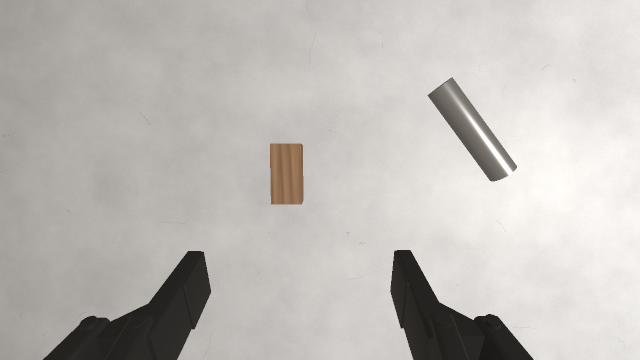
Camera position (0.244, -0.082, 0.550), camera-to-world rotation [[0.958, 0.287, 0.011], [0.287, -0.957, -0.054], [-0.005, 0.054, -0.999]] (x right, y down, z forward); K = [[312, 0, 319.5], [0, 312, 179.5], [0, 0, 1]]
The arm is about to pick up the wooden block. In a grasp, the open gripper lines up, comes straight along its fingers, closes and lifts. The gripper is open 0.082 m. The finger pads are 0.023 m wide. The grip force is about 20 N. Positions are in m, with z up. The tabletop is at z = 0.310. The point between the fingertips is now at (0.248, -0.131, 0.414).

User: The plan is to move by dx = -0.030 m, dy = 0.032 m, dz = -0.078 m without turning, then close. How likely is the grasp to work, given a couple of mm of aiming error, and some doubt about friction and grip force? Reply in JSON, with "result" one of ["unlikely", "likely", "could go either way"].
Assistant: {"result": "could go either way"}

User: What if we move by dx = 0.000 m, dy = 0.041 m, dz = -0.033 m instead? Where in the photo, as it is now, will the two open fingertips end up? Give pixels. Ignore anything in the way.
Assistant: (250, 179) and (400, 178)

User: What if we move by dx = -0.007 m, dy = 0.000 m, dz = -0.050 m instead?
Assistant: (226, 239) and (362, 239)

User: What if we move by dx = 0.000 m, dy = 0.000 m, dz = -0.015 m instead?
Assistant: (218, 261) and (385, 260)

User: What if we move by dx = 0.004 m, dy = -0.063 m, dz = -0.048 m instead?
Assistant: (214, 343) and (349, 343)
